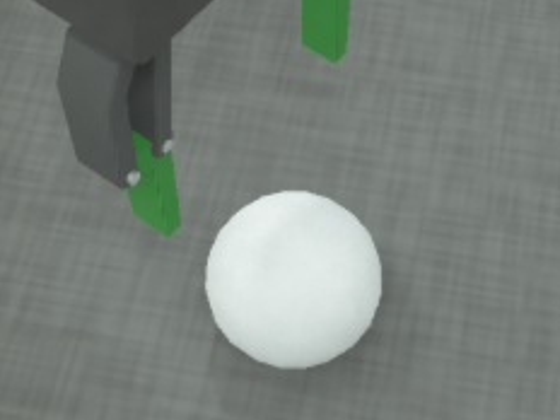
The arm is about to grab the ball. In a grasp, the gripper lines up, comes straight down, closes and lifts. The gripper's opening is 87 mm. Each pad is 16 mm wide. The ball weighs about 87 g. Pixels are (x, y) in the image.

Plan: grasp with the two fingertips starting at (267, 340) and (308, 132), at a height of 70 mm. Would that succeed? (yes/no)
no
